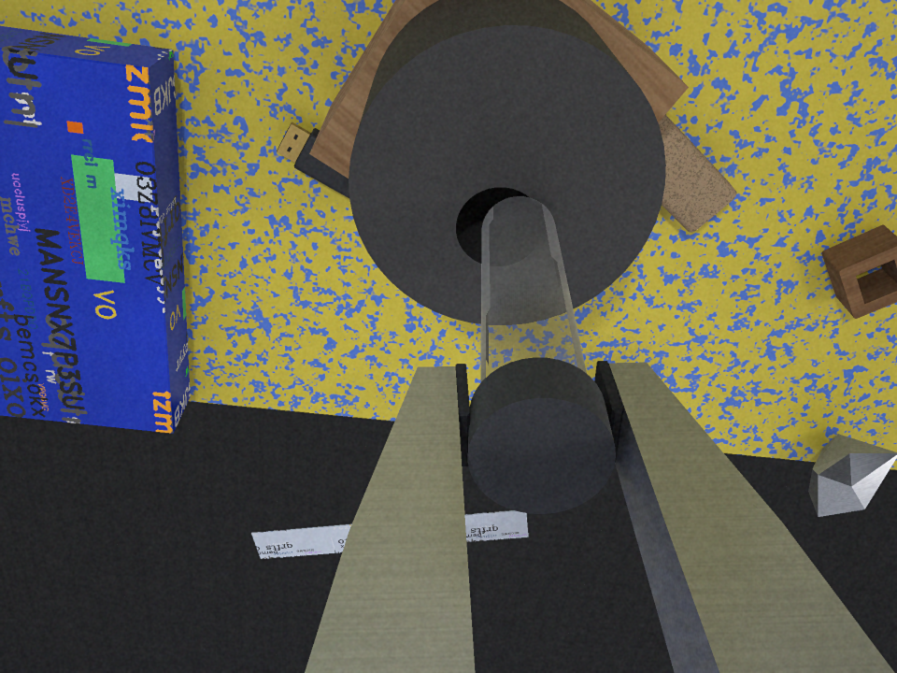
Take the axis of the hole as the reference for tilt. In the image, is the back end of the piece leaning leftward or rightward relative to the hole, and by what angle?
Leftward, 2°
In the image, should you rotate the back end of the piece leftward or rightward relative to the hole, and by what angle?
Rightward, 2°
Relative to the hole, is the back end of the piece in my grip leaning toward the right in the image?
No
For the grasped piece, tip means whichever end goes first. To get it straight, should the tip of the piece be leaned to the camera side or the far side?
Lean it 3° to the camera side.
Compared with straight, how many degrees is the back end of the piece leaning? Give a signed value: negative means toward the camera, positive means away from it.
-3°
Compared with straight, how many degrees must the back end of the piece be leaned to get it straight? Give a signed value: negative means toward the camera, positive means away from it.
+3°
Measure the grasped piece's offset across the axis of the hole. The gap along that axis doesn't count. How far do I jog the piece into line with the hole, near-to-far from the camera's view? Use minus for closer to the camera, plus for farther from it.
-1.3 mm
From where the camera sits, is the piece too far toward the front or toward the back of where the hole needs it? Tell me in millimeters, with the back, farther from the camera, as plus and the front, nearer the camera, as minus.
+1.3 mm
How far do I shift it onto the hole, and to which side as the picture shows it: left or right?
5.2 mm to the left
